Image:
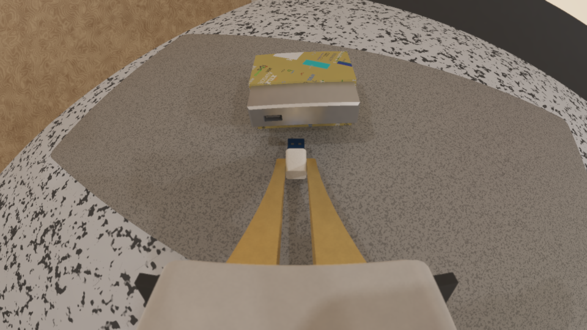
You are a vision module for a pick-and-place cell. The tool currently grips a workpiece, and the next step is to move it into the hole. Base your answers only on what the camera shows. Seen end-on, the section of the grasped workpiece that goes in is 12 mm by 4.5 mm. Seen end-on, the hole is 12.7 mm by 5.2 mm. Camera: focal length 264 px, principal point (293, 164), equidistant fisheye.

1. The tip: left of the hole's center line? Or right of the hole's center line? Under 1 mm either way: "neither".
right
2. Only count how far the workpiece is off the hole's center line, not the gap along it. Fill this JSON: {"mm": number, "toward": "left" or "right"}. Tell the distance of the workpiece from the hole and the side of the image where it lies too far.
{"mm": 17, "toward": "right"}
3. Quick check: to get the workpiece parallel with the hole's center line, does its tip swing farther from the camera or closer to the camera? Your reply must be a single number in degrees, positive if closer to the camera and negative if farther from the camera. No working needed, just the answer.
0.0
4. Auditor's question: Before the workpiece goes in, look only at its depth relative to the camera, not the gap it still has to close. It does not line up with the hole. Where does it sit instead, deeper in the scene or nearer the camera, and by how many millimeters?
Deeper in the scene, 20 mm
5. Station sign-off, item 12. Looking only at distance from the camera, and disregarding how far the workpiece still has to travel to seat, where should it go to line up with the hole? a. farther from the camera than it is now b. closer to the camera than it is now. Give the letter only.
b
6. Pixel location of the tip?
(296, 140)
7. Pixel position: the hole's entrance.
(272, 118)
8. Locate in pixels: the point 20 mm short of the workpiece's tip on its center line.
(296, 161)
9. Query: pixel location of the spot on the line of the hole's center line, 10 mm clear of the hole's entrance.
(271, 128)
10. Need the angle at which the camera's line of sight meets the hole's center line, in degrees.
41.5
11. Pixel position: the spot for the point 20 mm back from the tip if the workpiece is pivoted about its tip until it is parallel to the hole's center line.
(296, 161)
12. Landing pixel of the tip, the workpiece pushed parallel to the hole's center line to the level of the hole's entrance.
(296, 139)
